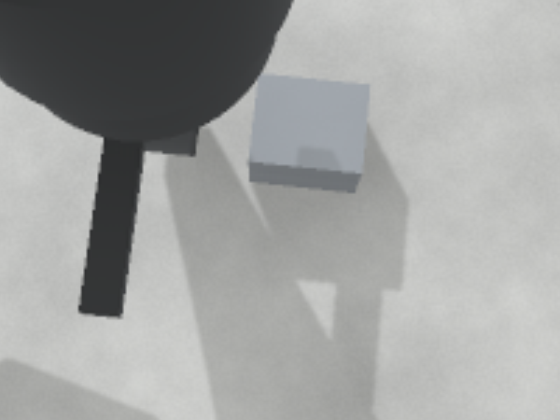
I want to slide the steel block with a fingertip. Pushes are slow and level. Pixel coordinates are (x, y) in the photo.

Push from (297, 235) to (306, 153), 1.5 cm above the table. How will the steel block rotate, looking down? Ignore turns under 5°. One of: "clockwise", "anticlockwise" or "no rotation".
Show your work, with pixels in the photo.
In the photo, it goes mostly up.
The center of mass is at (308, 135).
The push's line passes through the center of mass.
Pushing up, through the center of mass, slides it with almost no turn.
Answer: no rotation
